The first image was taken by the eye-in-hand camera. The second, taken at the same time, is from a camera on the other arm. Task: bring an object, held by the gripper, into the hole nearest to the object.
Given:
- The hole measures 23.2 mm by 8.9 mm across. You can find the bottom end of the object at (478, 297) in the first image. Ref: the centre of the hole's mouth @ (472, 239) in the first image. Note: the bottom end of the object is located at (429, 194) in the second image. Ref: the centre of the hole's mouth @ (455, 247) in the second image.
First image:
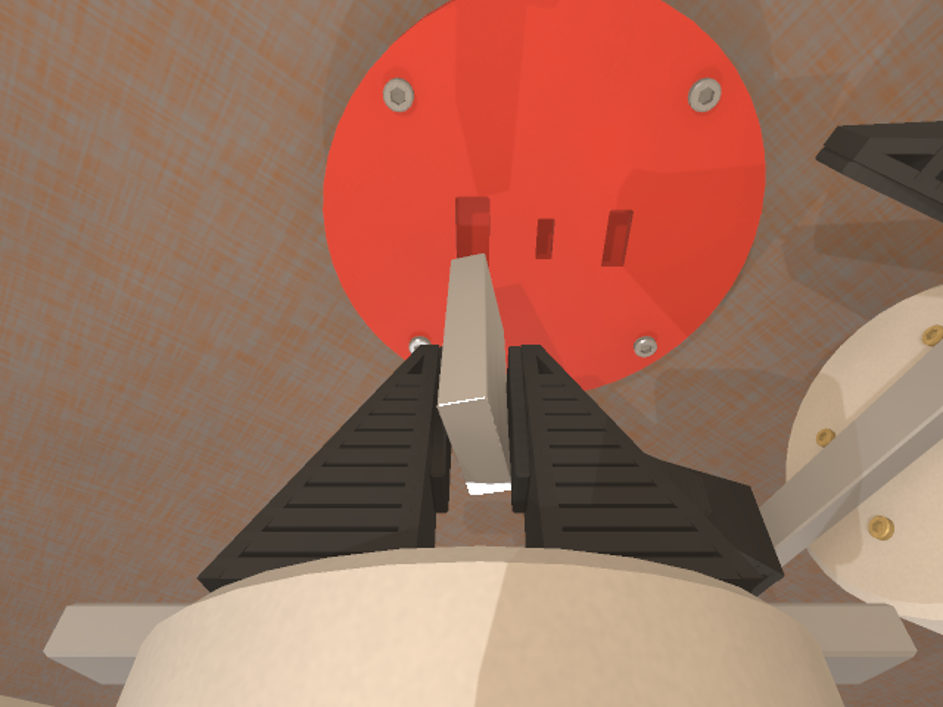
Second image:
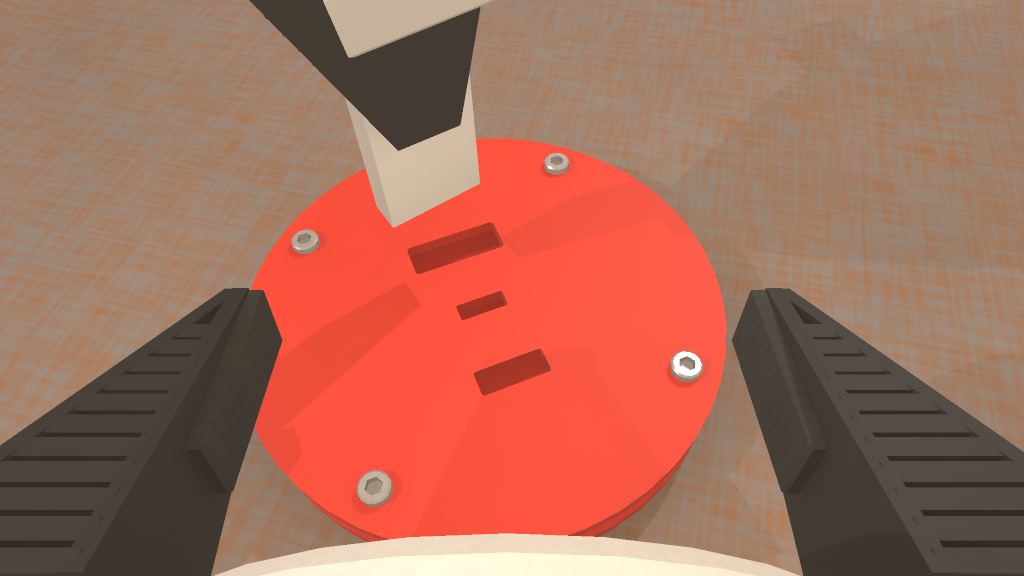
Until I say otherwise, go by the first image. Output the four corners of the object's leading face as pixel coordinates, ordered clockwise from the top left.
(450, 259), (484, 252), (504, 332), (473, 338)

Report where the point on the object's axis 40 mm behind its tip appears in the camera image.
(478, 417)

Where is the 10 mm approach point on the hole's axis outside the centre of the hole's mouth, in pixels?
(472, 256)

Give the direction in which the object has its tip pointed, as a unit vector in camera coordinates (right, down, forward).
[0.00, -0.60, 0.80]

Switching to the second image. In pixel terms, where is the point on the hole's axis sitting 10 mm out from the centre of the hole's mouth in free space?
(451, 221)

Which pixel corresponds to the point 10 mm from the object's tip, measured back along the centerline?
(422, 161)

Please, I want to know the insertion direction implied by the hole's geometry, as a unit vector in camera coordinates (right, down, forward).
[0.03, 0.57, 0.82]

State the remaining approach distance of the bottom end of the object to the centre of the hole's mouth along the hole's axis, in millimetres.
22 mm

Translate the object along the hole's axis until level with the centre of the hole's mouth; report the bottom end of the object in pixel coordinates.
(441, 257)

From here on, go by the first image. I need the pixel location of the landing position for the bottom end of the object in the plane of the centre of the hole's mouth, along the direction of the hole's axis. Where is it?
(478, 254)

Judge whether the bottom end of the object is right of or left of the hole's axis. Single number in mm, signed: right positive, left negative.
2

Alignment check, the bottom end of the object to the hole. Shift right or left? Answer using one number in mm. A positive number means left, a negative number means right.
2

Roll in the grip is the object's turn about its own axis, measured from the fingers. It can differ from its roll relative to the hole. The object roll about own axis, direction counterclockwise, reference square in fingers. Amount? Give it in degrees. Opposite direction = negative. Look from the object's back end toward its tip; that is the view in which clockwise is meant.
13

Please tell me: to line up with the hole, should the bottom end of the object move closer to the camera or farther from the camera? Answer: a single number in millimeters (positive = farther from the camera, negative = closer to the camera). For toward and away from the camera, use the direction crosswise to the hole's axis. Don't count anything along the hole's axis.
-4

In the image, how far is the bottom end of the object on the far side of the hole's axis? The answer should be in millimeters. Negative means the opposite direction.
4

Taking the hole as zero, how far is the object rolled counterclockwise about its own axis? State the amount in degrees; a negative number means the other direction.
13

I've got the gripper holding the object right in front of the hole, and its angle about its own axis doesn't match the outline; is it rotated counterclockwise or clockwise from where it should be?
It's rotated 13° counterclockwise from where it should be.
